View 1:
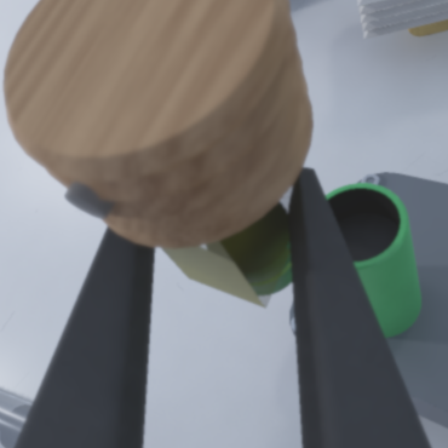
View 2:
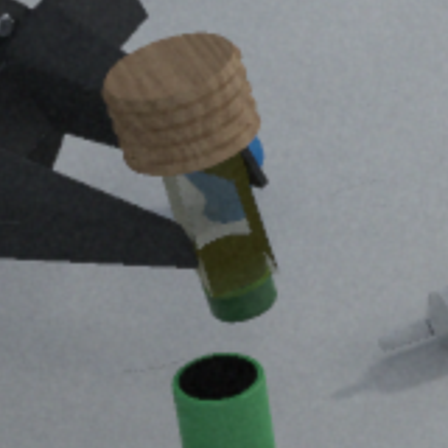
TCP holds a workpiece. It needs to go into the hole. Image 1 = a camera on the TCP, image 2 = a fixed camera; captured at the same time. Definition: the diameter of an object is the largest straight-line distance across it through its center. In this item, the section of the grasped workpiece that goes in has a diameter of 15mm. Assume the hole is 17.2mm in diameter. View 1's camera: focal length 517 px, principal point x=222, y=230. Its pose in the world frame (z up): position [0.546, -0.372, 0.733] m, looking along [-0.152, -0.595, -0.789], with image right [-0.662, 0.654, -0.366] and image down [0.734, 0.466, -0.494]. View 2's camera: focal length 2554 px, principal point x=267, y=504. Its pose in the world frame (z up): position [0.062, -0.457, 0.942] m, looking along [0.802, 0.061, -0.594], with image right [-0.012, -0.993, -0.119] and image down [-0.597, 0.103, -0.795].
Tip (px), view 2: x=244, y=303
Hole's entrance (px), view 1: x=355, y=223
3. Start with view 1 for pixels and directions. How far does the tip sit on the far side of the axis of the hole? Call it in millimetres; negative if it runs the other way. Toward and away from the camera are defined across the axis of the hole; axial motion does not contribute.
-2.5
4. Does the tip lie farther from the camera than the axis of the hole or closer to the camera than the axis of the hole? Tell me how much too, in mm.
Closer, 2.5 mm
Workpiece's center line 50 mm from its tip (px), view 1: x=164, y=90
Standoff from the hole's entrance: 6.4 mm
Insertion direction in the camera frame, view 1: [0.37, 0.49, 0.79]
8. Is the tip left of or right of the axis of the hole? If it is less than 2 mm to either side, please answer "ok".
Left
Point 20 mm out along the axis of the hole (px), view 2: x=205, y=297
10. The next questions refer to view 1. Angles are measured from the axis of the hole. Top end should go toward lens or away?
away
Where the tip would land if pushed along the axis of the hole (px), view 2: x=248, y=328
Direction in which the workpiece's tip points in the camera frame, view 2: [0.26, 0.78, 0.57]
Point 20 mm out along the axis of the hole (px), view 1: x=335, y=163
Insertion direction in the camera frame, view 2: [0.12, 0.80, 0.59]
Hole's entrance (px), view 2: x=217, y=377
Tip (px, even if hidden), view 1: x=263, y=259
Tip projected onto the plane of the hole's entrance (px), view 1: x=273, y=273
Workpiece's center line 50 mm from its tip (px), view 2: x=180, y=101
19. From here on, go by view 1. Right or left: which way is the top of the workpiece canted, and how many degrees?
Right, 2.8 degrees
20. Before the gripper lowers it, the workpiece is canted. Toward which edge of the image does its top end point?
Right
